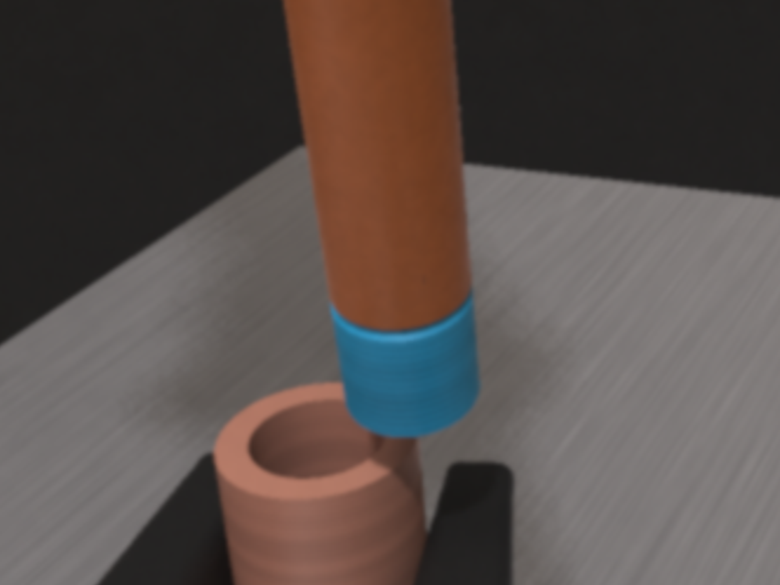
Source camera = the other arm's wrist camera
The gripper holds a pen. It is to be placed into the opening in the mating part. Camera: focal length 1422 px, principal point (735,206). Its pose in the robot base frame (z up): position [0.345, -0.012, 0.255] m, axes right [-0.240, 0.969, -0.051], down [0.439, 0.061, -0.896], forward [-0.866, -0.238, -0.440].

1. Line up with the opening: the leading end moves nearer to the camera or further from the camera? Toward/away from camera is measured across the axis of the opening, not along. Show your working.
Leading end at (414,400), opening at (318,437)
Gap along the axis ≈ 5.8 mm
Pushed straight in, it lands at (419,467)
Its miss has a component of 43.9 px nearer to the camera
Scale that way ≈ 8.08 px/mm
Offset = 43.9 / 8.08 = 5.4 mm
=> further
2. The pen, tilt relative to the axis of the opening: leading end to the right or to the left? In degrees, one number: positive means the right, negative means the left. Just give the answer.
2
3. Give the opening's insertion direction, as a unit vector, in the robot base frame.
[0.02, -0.08, -1.00]
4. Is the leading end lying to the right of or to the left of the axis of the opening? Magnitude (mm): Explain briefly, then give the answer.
Leading end at (414,400), opening at (318,437)
Gap along the axis ≈ 5.8 mm
Pushed straight in, it lands at (419,467)
Its miss has a component of 98.0 px to the right
Scale that way ≈ 14.31 px/mm
Offset = 98.0 / 14.31 = 6.8 mm
=> right, 6.8 mm
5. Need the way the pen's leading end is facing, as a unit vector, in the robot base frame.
[-0.14, -0.14, -0.98]
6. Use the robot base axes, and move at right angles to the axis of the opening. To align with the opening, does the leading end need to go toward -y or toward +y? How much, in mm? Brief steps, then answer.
Move to the right ≈ -6.9 mm, along [-0.50, 0.86, -0.08]
Move further from the camera ≈ 5.4 mm, along [-0.86, -0.50, 0.03]
y: -6.9 × 0.86 + 5.4 × -0.5 = -8.6 mm
=> -y, 8.6 mm
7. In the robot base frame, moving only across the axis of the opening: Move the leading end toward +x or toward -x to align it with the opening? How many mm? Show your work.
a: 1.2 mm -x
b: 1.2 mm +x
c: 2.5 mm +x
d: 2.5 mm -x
Move to the right ≈ -6.9 mm, along [-0.50, 0.86, -0.08]
Move further from the camera ≈ 5.4 mm, along [-0.86, -0.50, 0.03]
x: -6.9 × -0.5 + 5.4 × -0.86 = -1.2 mm
=> a
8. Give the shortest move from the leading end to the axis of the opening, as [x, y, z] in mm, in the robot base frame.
[-1.3, -8.6, 0.7]
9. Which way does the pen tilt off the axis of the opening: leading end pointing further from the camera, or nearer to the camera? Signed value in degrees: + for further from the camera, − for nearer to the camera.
9
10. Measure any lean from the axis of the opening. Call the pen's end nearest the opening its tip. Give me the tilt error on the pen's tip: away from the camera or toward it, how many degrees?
Away from the camera, 9°
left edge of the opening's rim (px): (247,447)
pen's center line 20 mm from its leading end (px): (386,162)
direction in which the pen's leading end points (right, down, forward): [-0.05, 0.81, 0.58]
